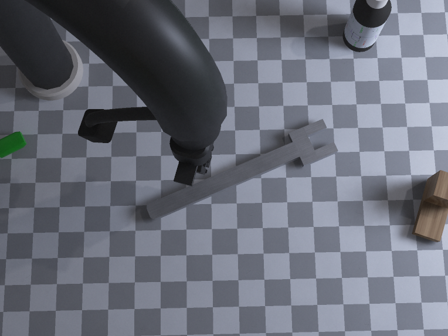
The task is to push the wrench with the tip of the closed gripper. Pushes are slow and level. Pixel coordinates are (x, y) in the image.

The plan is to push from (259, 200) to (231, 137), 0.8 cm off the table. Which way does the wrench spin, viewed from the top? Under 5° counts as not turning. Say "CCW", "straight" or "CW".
CW
